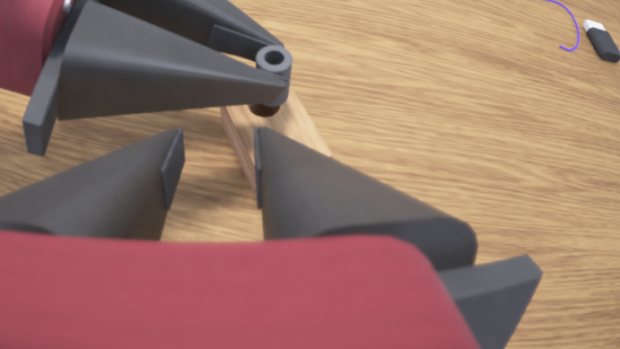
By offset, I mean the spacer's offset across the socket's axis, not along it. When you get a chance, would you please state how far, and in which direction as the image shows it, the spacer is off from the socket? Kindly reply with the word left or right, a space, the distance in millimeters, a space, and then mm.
right 3 mm
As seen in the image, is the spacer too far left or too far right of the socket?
Too far right
